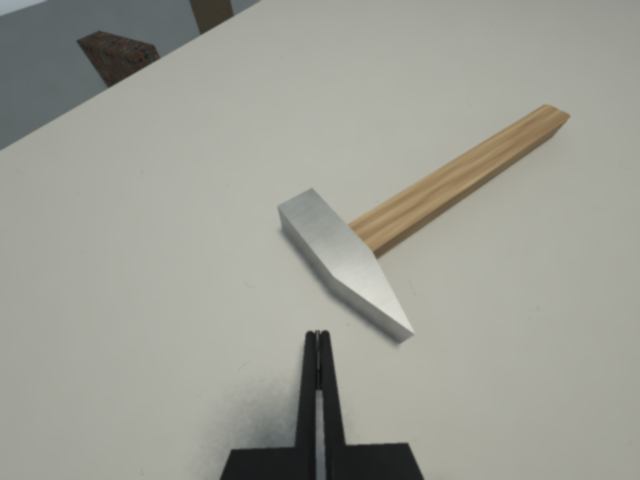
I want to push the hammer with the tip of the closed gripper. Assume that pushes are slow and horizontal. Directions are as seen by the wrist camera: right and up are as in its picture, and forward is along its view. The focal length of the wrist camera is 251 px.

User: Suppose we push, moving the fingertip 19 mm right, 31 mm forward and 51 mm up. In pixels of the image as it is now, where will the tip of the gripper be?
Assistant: (349, 240)

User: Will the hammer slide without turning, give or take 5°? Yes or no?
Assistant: Yes

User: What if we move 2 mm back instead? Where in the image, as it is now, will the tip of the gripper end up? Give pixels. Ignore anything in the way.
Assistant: (317, 349)

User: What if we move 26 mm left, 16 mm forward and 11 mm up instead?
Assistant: (270, 313)
